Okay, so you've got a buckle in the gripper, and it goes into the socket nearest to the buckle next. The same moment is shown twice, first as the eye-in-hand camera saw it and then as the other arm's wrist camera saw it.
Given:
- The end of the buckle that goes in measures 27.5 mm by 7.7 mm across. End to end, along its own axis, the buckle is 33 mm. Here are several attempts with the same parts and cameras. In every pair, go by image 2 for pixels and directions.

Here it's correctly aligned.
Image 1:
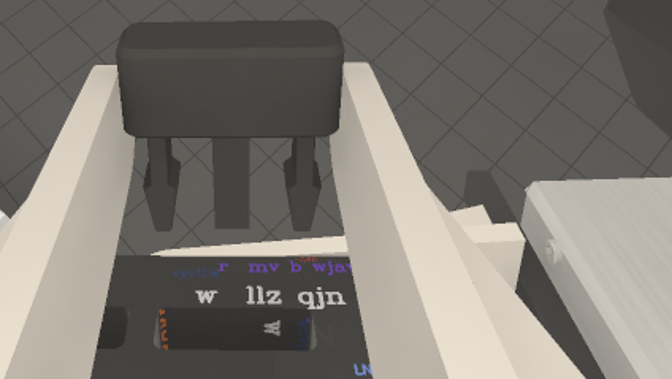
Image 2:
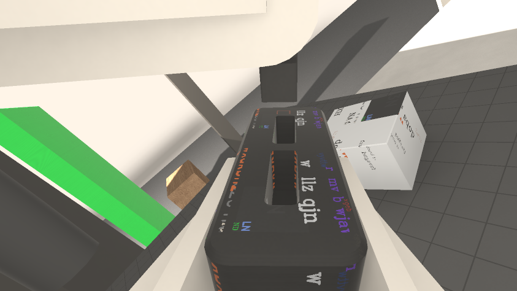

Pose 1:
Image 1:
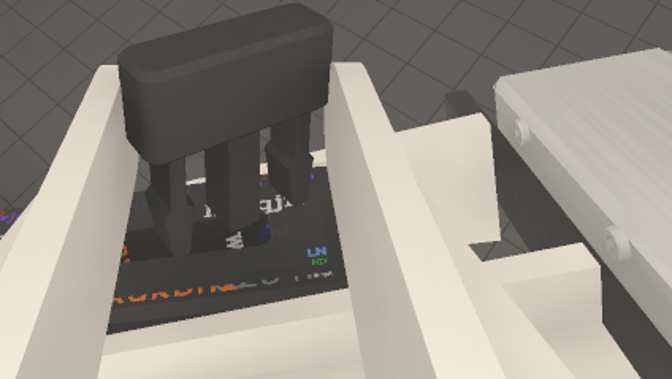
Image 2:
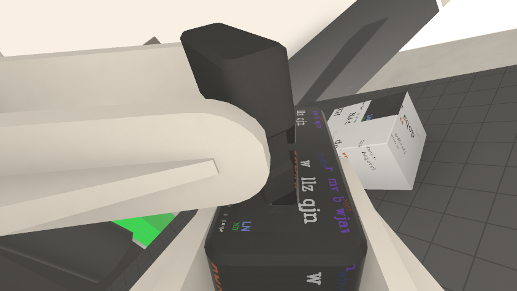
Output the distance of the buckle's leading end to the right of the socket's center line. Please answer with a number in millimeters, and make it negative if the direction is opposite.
-7.0

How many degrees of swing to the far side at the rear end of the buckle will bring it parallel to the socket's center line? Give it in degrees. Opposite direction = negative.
9

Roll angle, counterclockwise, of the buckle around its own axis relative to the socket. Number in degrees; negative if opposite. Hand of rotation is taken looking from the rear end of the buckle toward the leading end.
32

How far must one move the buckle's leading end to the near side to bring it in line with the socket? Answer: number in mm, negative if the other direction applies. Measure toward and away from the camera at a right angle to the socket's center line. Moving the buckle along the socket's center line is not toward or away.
-8.7

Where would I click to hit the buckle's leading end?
[258, 168]

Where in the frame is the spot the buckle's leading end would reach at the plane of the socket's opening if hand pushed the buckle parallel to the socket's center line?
[259, 192]

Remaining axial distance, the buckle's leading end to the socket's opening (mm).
7.8 mm

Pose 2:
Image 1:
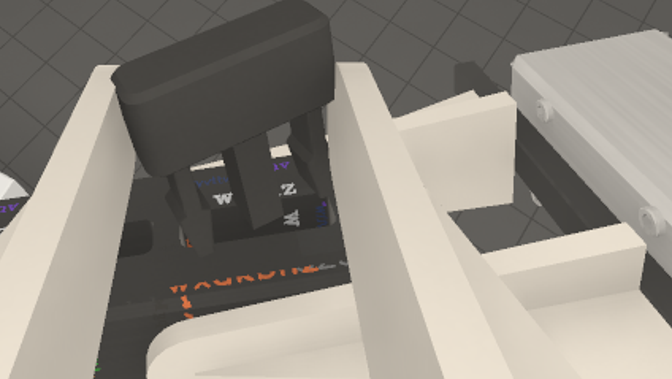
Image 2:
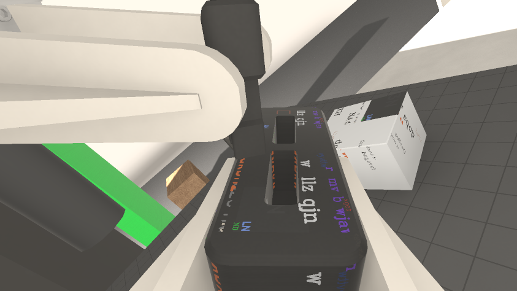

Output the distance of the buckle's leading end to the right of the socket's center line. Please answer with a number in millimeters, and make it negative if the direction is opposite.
-11.1

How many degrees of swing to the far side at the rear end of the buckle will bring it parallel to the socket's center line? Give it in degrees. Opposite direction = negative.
-4

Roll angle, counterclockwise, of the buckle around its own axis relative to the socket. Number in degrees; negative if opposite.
19

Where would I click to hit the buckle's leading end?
[243, 139]

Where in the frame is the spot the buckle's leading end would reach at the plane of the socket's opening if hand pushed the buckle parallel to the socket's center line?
[247, 173]

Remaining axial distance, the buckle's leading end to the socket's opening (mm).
12.0 mm

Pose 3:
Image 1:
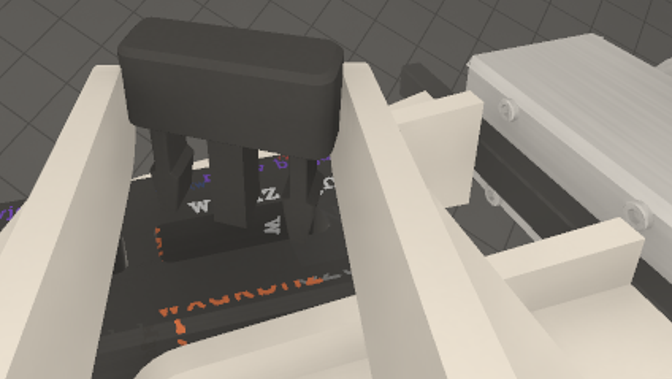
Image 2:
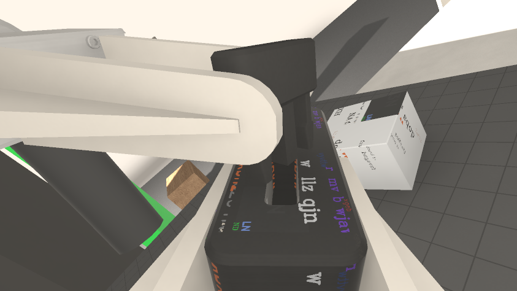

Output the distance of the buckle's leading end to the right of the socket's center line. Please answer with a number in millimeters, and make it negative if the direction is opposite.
0.0

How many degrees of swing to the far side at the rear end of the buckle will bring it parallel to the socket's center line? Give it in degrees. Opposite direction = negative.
-4

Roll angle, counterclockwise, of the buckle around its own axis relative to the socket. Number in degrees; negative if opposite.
-34

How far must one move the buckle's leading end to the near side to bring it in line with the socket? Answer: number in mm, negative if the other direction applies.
0.6

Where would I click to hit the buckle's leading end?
[282, 160]

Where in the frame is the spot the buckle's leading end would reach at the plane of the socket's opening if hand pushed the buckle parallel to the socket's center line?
[282, 172]

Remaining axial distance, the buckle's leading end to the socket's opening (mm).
4.2 mm
